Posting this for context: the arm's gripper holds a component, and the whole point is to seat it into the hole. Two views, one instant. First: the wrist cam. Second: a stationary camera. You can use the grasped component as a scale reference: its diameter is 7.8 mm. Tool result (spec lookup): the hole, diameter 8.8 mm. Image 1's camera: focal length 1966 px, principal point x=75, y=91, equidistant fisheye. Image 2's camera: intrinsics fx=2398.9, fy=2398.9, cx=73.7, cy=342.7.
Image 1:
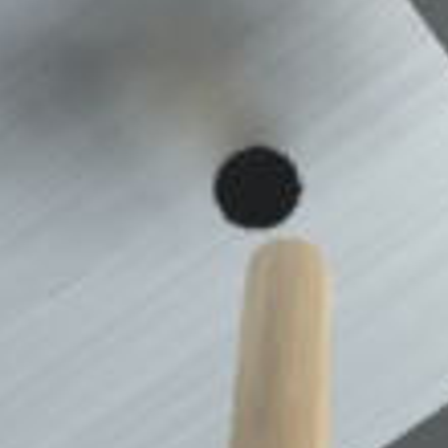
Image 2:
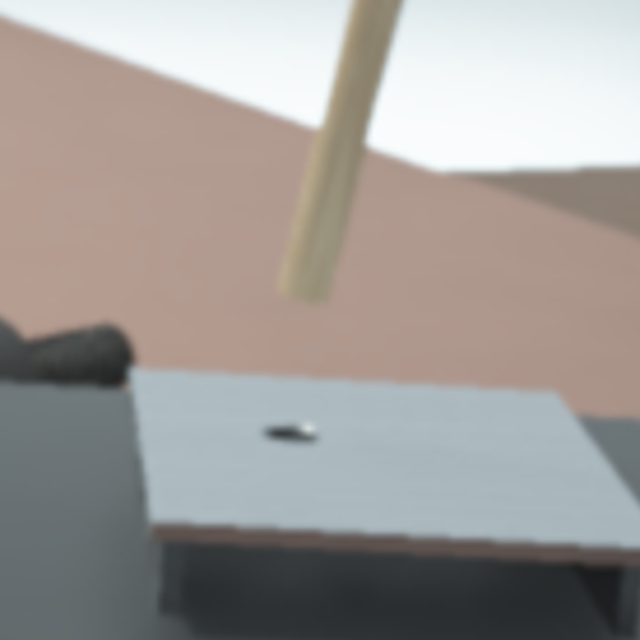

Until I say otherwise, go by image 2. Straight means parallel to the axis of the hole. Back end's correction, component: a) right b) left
b
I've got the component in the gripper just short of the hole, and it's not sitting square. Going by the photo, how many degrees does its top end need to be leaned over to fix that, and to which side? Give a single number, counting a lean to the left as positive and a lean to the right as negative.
9°
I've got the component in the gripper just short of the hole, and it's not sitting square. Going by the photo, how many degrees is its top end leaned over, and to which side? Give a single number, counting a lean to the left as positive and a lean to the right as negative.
-9°
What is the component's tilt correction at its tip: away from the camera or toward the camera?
The tip needs 3° away from the camera.
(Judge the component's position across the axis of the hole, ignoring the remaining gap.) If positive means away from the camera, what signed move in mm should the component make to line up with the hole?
-2 mm
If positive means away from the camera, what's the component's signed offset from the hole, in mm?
+2 mm
